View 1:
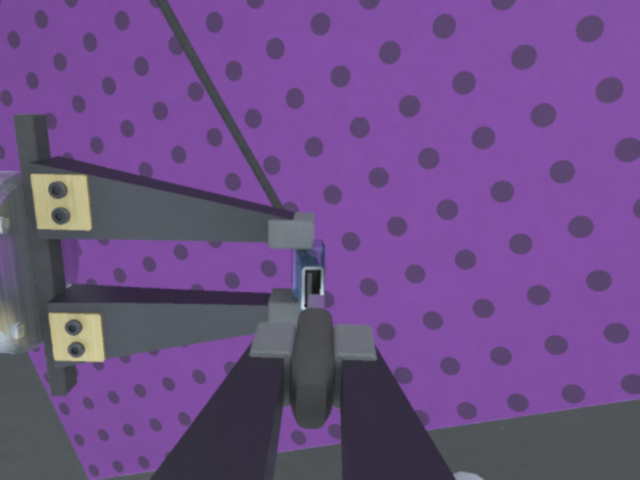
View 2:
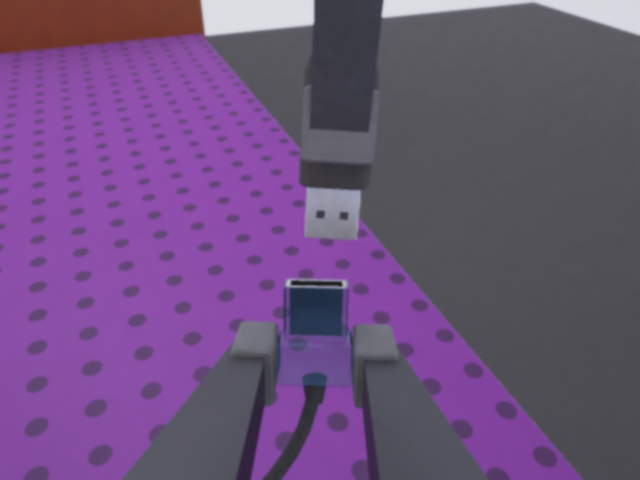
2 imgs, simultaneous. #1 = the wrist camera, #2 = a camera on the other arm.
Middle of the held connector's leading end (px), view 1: (316, 313)
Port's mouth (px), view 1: (312, 288)
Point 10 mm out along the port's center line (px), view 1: (315, 301)
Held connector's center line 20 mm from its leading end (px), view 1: (314, 350)
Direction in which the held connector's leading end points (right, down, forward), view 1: [0.02, -0.31, 0.95]
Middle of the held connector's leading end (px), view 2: (330, 236)
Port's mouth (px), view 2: (316, 283)
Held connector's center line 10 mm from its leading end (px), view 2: (333, 194)
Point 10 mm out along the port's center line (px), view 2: (317, 242)
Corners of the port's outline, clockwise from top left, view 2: (291, 280), (342, 281), (343, 287), (289, 285)
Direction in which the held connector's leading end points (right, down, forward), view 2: [-0.06, 0.95, 0.31]
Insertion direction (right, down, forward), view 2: [-0.02, 0.98, 0.19]
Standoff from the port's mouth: 11.4 mm
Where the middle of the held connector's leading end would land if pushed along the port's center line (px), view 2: (329, 283)
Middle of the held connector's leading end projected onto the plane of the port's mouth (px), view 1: (312, 298)
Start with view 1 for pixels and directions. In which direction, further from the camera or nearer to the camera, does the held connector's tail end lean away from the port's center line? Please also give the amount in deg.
0.6° further
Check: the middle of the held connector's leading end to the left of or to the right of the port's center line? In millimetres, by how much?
0.8 mm left
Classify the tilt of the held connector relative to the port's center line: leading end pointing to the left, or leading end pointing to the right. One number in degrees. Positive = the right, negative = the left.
+7.3
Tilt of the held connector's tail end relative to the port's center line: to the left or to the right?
Left
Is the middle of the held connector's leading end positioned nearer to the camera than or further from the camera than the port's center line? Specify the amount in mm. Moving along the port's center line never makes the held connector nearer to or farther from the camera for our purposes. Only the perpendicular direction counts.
3.0 mm further
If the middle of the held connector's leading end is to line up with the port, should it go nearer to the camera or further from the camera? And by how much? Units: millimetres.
3.0 mm nearer
